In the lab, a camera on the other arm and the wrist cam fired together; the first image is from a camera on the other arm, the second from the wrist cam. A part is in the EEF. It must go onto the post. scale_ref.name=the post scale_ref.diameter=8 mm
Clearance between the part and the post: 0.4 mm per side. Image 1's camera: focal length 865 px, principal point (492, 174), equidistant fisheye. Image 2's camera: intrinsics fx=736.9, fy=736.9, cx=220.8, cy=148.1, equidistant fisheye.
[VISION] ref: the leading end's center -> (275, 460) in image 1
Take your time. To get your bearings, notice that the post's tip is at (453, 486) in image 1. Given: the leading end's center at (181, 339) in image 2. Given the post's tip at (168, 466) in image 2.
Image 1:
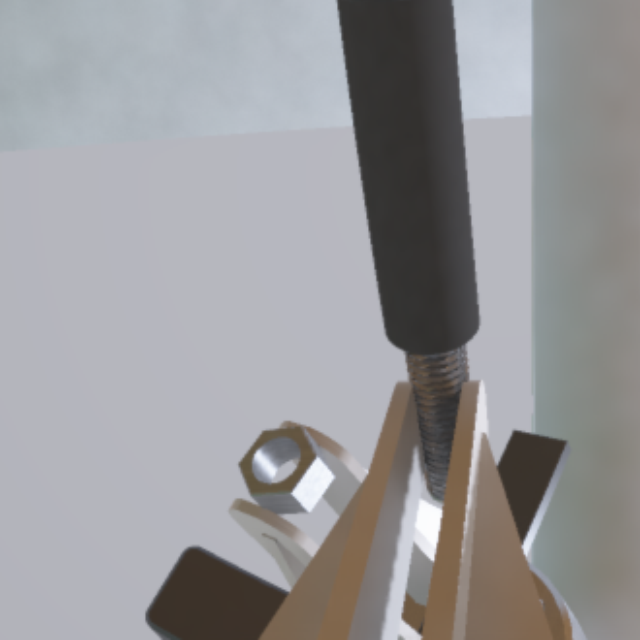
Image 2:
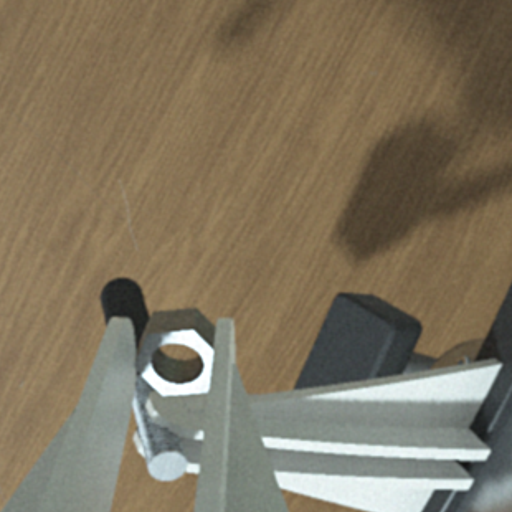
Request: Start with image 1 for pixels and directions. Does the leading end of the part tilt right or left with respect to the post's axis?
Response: left

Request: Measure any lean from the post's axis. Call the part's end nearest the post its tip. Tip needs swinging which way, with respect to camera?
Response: Away from the camera.

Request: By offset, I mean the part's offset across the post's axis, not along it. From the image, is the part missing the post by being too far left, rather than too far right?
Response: Yes

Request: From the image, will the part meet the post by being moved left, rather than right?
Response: No

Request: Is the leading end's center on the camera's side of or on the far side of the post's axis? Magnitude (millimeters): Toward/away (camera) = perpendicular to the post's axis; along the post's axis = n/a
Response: far side, 17.4 mm
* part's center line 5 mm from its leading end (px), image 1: (289, 475)
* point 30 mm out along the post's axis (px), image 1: (470, 602)
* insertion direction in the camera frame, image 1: [-0.06, -0.89, -0.46]
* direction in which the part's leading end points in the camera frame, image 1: [-0.28, -0.73, -0.62]
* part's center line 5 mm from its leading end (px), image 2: (178, 357)
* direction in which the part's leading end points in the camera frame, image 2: [0.05, -0.37, 0.93]
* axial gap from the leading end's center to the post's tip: 3.9 mm
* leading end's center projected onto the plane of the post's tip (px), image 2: (177, 328)
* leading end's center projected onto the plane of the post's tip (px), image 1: (270, 443)
